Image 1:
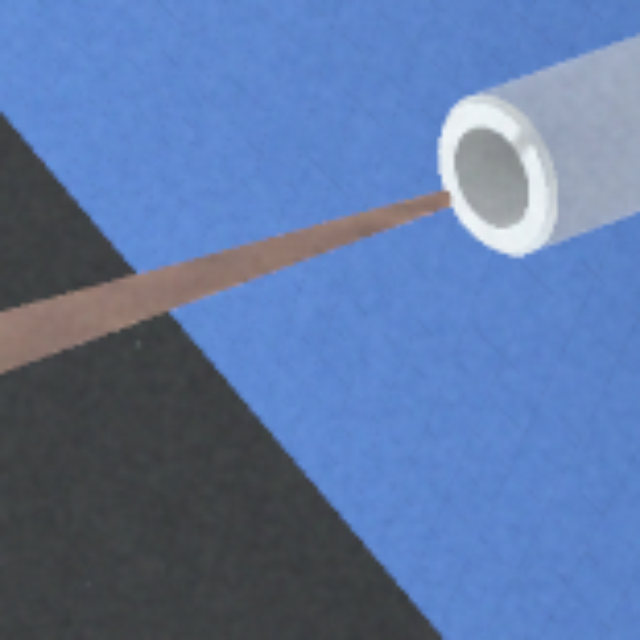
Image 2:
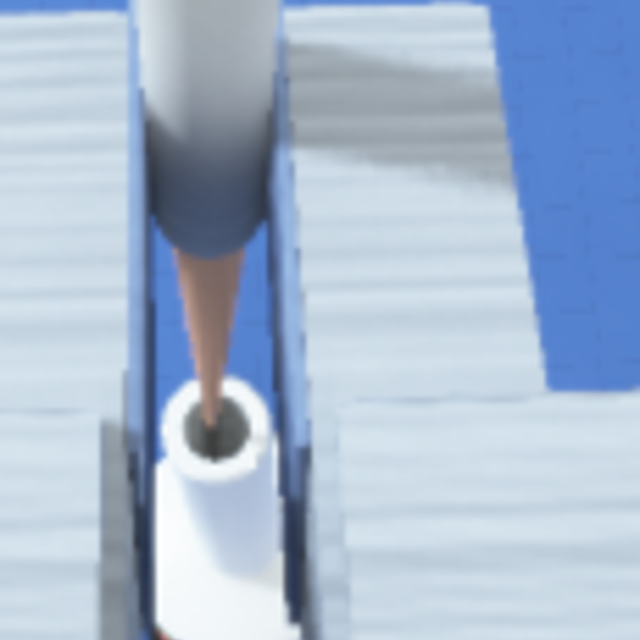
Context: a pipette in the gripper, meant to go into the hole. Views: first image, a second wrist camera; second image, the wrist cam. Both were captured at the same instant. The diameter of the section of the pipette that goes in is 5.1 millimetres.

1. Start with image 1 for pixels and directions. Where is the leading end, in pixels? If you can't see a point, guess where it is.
(445, 198)
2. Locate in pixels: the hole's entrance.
(491, 177)
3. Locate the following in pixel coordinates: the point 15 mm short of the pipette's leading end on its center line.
(214, 273)
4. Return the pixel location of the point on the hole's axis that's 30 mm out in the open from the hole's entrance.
(20, 351)
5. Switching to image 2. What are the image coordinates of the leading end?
(211, 421)
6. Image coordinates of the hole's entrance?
(216, 428)
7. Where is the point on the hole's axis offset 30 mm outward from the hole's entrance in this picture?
(197, 338)
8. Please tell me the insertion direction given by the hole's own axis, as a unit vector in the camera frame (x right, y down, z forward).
[0.02, 0.39, 0.92]
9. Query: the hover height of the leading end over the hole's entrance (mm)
2.9
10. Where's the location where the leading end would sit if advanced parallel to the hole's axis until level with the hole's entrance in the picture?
(212, 428)
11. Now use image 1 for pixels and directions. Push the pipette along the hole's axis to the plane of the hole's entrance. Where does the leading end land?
(489, 182)
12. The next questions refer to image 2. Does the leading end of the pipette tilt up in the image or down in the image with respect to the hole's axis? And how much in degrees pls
1 degree down
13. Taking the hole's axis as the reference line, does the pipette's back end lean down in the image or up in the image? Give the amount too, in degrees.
1 degree up
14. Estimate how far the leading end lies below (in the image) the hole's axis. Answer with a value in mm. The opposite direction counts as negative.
0.0
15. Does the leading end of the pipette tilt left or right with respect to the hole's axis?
left
